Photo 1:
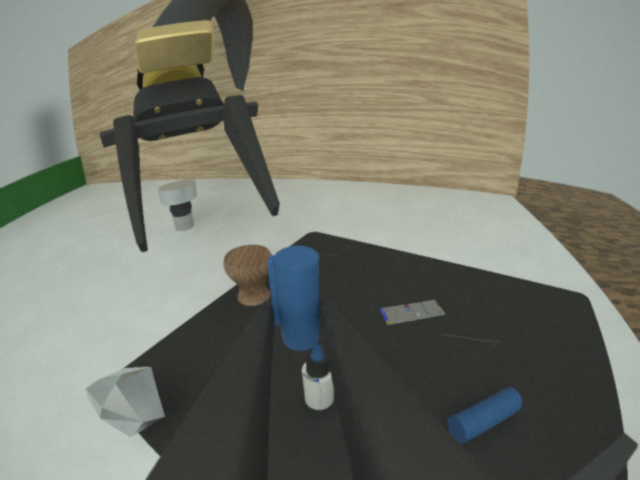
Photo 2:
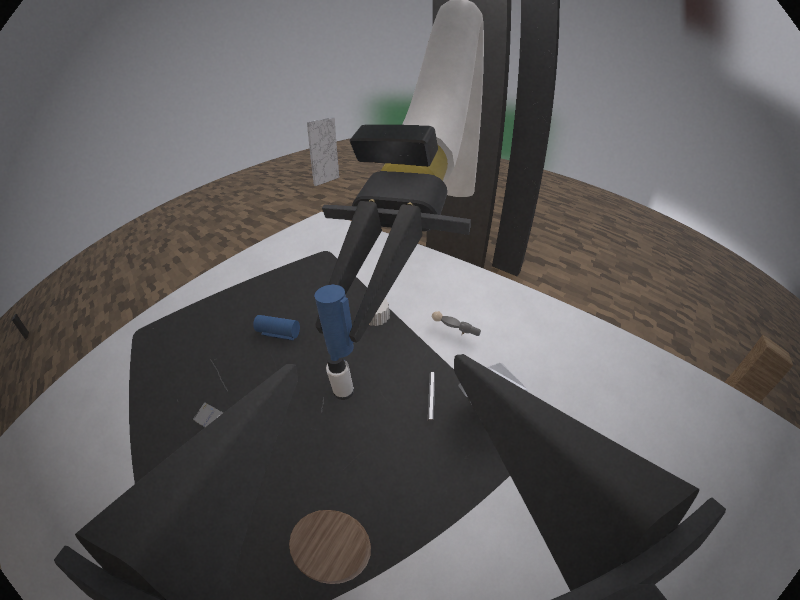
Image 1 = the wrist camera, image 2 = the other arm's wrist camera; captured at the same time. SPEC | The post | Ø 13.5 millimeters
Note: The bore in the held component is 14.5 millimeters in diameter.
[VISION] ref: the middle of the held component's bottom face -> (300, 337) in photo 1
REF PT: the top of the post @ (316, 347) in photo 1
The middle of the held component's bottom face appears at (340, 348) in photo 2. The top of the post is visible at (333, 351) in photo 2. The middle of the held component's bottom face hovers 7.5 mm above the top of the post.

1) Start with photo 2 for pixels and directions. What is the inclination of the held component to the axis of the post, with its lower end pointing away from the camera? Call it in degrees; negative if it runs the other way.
-2

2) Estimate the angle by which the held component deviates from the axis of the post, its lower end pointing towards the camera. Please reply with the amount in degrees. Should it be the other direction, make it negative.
+2

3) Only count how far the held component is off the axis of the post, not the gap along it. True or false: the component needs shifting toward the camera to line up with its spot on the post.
False

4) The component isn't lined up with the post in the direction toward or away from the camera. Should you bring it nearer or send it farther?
Farther
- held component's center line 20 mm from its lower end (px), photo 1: (298, 307)
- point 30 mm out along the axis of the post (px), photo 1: (314, 302)
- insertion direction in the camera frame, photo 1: [0.02, 0.89, 0.45]
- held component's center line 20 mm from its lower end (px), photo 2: (336, 327)
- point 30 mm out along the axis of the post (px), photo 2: (326, 321)
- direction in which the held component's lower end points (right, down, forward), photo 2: [0.01, 0.79, 0.61]
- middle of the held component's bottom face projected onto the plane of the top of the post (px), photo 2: (342, 355)
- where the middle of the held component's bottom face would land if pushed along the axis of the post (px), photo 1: (301, 347)

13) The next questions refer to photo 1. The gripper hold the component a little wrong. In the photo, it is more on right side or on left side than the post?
Left side

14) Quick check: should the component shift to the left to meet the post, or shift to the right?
It should shift to the right.
